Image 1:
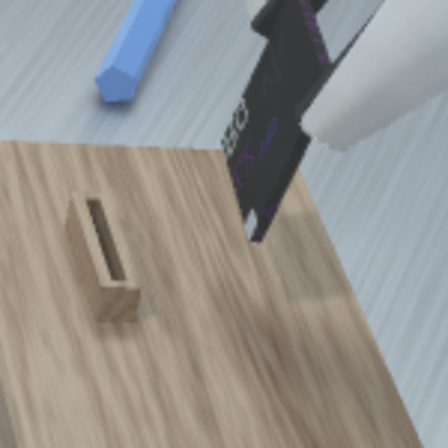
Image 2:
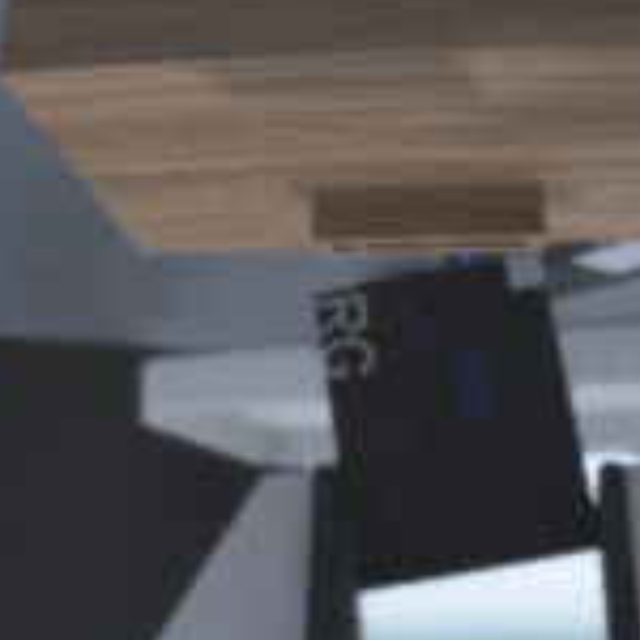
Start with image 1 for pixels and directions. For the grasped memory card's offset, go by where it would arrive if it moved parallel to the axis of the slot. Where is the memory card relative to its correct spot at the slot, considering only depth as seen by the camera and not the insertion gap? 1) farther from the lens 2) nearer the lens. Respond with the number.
1

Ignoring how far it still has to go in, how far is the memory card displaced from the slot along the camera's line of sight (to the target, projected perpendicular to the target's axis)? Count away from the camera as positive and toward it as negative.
+5.8 mm

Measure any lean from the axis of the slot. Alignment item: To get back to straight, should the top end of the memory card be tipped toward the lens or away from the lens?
The top end should be tipped 6° away from the lens.

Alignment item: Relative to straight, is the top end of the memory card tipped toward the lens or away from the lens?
The top end is tipped 6° toward the lens.

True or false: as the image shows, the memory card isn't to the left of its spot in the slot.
True

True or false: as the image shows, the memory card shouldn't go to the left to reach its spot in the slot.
False

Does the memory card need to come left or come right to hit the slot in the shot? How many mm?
Left, 19.2 mm

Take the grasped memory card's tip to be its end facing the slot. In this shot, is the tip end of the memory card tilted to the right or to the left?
It's tilted to the left.
